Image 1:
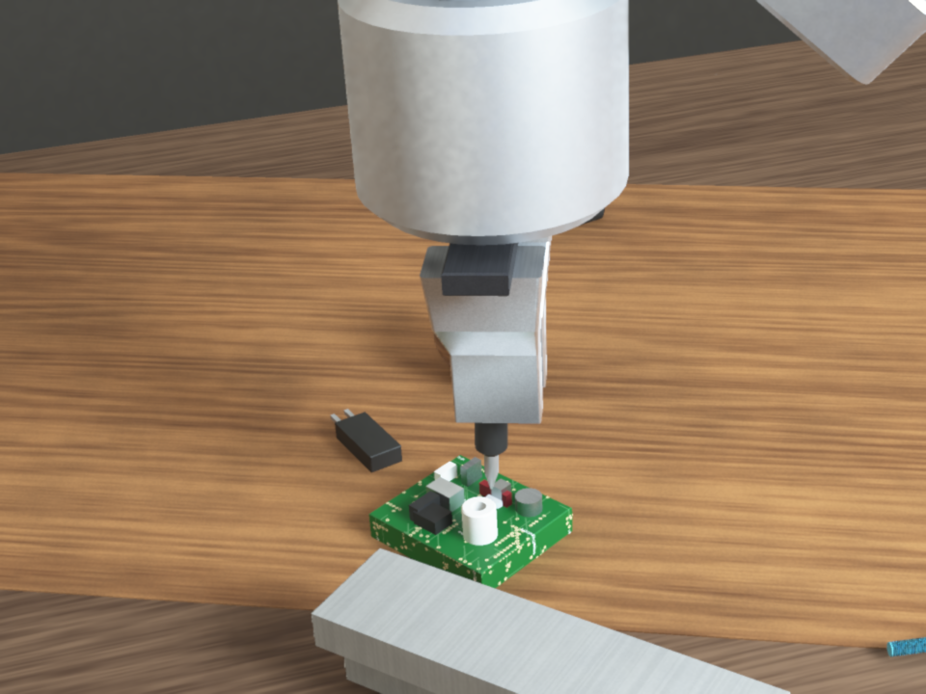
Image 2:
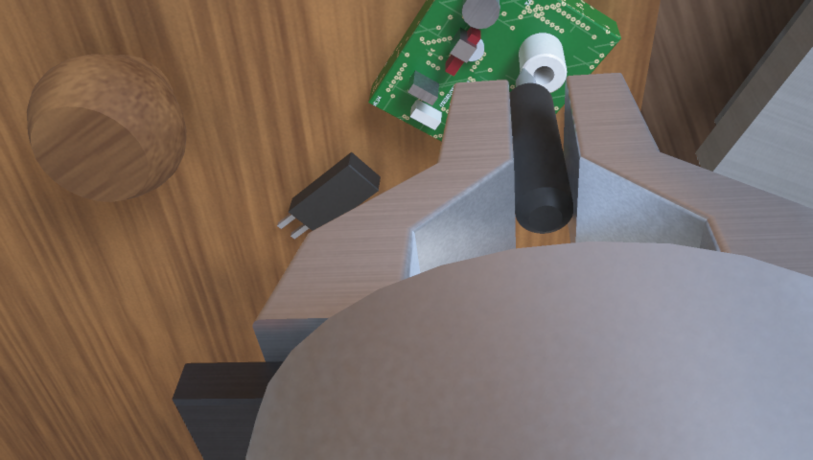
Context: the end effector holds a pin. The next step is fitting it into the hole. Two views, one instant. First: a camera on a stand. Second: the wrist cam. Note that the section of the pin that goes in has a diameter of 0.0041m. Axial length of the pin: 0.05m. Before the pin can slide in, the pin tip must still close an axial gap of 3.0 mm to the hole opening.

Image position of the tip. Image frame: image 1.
[491, 488]

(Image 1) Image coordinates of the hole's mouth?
[478, 506]

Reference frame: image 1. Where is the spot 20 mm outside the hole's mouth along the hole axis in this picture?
[474, 446]

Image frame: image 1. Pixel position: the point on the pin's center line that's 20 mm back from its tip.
[491, 430]

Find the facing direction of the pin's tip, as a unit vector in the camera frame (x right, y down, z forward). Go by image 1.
[0.01, 0.86, 0.52]

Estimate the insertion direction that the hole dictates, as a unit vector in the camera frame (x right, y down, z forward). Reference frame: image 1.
[0.05, 0.87, 0.50]

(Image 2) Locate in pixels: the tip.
[523, 69]

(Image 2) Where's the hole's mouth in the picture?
[543, 75]

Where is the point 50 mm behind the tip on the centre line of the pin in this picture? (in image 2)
[545, 216]

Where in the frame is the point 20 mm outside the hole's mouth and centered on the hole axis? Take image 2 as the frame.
[551, 127]

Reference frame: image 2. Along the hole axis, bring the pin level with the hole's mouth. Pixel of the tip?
[522, 62]

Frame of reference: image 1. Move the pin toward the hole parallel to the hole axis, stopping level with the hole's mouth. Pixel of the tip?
[492, 497]

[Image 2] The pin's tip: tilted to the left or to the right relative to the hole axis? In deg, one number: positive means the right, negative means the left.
-1

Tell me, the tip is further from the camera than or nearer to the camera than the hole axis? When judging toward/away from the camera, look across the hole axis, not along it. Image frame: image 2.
nearer

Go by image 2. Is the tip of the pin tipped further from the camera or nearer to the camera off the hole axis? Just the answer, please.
further

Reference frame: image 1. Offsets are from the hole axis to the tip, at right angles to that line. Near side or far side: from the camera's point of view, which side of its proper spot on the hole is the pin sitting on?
Far side

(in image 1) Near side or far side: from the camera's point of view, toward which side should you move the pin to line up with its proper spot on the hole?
Near side

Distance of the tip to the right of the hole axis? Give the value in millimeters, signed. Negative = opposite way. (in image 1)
+3.9

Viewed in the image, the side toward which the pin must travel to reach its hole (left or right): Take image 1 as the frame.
Left
